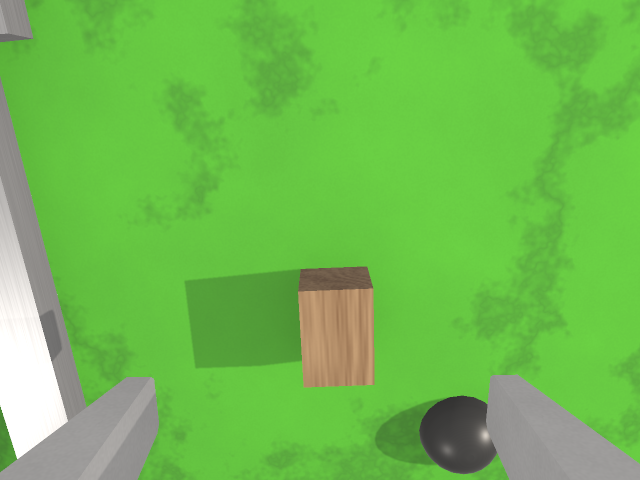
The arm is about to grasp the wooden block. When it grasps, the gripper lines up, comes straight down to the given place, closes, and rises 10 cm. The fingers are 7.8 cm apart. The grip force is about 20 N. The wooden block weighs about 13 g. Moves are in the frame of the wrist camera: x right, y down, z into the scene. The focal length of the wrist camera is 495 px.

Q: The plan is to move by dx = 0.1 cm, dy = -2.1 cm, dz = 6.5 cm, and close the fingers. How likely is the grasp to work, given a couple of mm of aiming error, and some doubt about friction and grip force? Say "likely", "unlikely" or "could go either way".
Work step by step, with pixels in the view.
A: Open fingertips: (216, 285) and (429, 284)
Their height above the table: 0.7 cm
Way in: clear.
The fingers overlap it by 1.6 cm from their tips.
Width at the pads: 2.5 cm
Once gripped, the pads press on it head-on.
Weight: about 13 g
Center of mass: (336, 324), 1.5 cm horizontally from the middle of where it's gripped
The pads can hold that.
Answer: likely
